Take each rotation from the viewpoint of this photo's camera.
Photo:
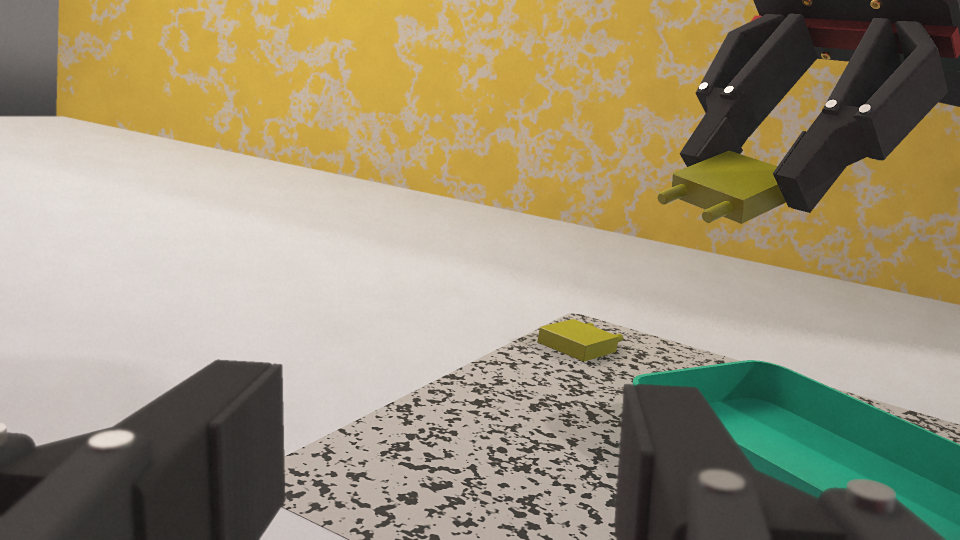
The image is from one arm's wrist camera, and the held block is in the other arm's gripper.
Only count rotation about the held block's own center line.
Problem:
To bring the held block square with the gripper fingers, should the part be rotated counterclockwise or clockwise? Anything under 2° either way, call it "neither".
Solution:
Counterclockwise
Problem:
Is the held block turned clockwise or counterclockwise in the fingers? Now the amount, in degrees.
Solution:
6° clockwise
